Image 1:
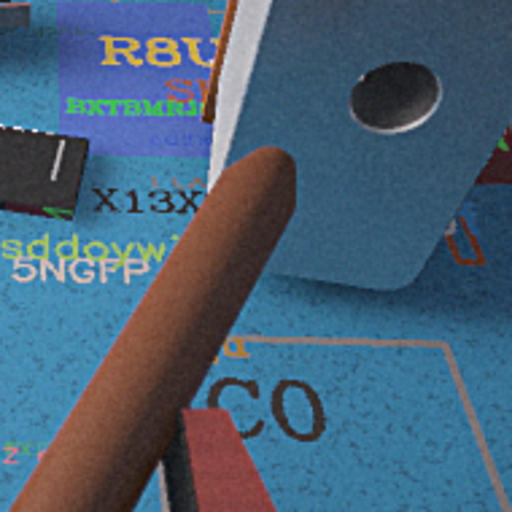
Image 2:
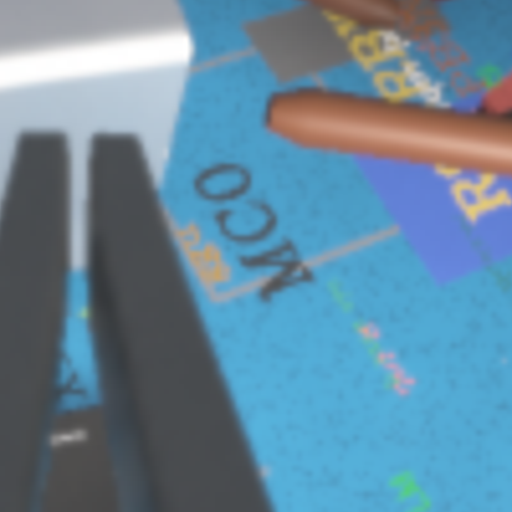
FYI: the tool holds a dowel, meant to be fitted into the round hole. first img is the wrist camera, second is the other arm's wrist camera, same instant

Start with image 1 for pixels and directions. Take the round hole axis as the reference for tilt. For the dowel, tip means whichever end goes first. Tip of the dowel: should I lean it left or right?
Left.
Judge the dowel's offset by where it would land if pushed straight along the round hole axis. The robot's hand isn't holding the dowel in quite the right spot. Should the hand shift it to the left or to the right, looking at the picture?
It should shift it to the right.
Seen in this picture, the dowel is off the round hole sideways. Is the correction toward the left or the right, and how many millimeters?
Toward the right, 18.3 mm
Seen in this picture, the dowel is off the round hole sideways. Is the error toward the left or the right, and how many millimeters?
Toward the left, 18.3 mm
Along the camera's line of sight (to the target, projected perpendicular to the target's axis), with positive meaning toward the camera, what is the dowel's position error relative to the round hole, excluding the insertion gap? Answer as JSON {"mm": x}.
{"mm": 6.6}
